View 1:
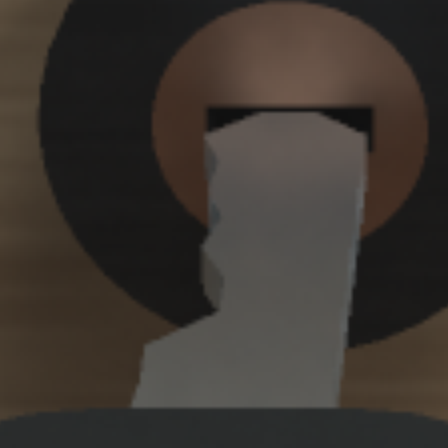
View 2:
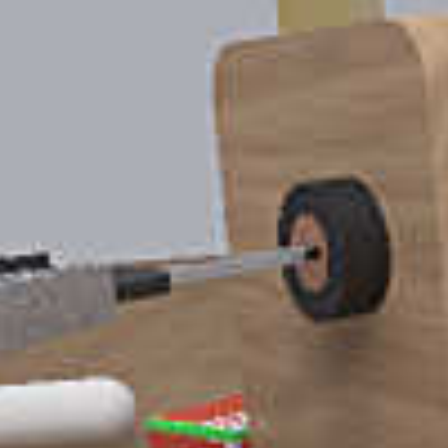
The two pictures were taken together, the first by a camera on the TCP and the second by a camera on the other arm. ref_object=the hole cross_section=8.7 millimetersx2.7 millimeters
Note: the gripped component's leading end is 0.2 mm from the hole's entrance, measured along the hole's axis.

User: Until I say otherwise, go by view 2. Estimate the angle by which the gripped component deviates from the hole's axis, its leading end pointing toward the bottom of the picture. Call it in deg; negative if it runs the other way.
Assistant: -0.3
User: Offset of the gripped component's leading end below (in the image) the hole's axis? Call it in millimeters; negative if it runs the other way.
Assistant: 0.0
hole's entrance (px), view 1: (290, 129)
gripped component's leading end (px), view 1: (289, 131)
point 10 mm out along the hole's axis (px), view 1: (273, 214)
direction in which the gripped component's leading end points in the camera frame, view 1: [0.00, -0.32, 0.95]
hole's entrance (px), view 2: (309, 252)
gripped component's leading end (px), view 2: (309, 253)
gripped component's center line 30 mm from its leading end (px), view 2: (160, 277)
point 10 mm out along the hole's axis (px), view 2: (261, 260)
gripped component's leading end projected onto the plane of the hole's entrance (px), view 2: (309, 252)
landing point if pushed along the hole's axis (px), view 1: (289, 130)
